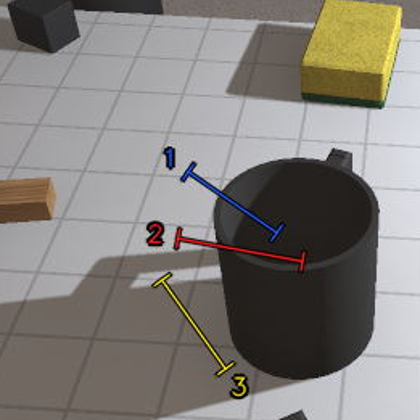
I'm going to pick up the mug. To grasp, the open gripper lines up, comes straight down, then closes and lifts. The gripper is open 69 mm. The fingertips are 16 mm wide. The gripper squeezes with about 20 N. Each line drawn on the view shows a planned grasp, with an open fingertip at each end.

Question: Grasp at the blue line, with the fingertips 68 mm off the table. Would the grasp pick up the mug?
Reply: Yes.
